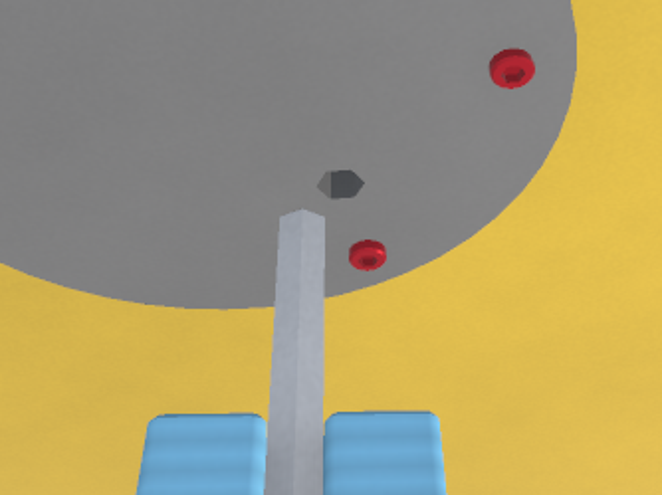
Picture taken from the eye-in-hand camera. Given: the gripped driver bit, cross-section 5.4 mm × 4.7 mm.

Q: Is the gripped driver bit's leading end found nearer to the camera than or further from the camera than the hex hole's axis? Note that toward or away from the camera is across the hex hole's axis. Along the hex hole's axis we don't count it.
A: Nearer
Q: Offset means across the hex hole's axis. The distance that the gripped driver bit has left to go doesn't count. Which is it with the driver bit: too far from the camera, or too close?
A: Too close to the camera, 11.7 mm.
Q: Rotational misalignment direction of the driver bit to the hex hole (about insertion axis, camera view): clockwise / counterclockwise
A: counterclockwise
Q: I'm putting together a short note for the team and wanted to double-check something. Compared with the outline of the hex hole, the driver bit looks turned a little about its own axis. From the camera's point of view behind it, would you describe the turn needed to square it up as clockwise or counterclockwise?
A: Clockwise
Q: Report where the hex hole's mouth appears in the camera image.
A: (340, 184)
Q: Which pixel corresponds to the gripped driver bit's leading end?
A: (302, 222)
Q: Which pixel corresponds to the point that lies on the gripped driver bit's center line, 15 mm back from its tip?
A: (297, 357)
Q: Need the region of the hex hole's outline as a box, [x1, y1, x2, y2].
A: [317, 169, 363, 199]
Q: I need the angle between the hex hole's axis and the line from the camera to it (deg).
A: 51
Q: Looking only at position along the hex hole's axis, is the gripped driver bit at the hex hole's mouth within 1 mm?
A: No
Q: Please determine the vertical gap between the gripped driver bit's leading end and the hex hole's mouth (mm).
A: 14.5
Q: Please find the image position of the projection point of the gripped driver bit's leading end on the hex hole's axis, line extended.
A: (341, 285)
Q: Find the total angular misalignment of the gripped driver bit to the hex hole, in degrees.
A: 0
